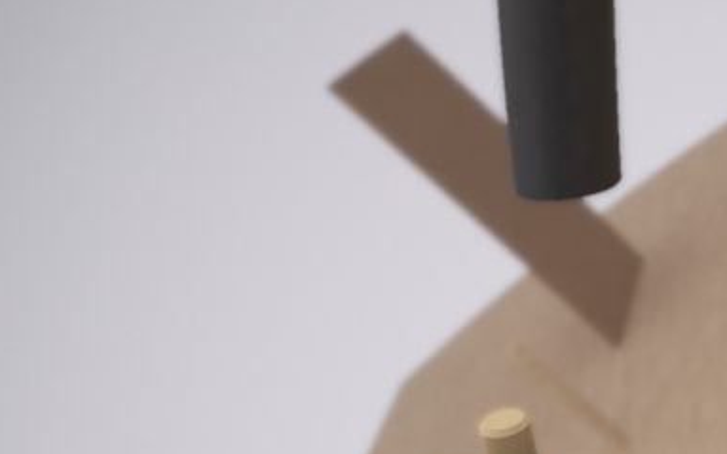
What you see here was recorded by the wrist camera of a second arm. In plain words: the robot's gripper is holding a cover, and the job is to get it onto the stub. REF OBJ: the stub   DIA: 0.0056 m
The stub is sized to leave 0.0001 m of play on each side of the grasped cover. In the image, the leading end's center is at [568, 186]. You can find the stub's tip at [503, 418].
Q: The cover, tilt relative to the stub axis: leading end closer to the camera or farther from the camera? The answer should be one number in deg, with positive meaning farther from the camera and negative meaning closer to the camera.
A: 3
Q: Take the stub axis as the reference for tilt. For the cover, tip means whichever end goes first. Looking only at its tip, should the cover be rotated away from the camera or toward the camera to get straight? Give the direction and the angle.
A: Toward the camera, 3°
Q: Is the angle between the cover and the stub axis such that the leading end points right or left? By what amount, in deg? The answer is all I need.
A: 1 degree left
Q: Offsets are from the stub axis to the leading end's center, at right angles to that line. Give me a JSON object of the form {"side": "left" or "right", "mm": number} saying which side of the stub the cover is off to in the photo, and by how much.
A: {"side": "right", "mm": 9.8}
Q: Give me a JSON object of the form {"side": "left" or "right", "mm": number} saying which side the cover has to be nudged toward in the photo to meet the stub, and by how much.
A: {"side": "left", "mm": 9.8}
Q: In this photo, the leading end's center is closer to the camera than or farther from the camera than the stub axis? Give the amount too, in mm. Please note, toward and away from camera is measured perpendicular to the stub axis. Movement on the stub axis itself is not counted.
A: 2.7 mm farther
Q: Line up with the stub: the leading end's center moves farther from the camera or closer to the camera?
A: Closer
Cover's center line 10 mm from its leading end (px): [560, 85]
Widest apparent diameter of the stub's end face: 42 px
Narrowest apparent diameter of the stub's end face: 20 px
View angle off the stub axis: 62 degrees
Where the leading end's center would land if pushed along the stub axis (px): [592, 389]
